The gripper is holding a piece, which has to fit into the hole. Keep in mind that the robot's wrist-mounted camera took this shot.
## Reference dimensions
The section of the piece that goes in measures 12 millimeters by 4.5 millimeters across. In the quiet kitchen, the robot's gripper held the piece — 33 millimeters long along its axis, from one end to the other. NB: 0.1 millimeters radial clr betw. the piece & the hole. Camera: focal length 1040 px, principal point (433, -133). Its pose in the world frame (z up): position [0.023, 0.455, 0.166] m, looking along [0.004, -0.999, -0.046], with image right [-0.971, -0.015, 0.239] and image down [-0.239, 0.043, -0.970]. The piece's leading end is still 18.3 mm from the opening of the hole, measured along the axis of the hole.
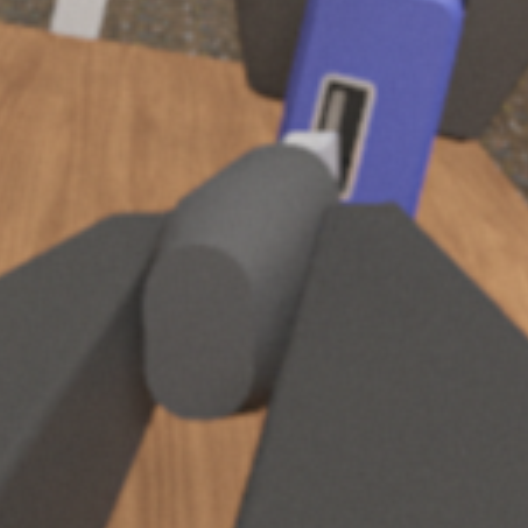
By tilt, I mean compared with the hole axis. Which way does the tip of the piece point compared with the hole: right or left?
Right
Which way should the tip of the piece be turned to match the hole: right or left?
Left
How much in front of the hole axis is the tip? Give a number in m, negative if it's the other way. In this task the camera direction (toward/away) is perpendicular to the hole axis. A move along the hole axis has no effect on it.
0.0000
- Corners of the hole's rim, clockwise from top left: (328, 78), (370, 88), (345, 196), (303, 185)
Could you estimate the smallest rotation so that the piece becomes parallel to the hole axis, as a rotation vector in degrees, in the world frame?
[-6, 0, 6]
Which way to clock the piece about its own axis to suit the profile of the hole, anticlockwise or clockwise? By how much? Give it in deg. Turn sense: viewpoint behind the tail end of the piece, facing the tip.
Clockwise, 16°
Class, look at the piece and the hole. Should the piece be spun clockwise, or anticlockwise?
clockwise
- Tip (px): (314, 199)
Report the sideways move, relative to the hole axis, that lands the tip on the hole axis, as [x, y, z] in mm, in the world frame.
[0.0, 0.0, 0.0]
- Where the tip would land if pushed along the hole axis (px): (336, 137)
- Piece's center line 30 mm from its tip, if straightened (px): (252, 375)
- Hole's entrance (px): (336, 137)
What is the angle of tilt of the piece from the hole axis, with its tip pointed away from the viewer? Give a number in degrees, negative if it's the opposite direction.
5
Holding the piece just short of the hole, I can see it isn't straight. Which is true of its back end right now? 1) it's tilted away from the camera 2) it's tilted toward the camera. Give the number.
2
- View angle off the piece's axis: 18°
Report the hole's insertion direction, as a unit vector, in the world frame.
[0.00, -1.00, 0.01]
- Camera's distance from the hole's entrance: 11.8 cm
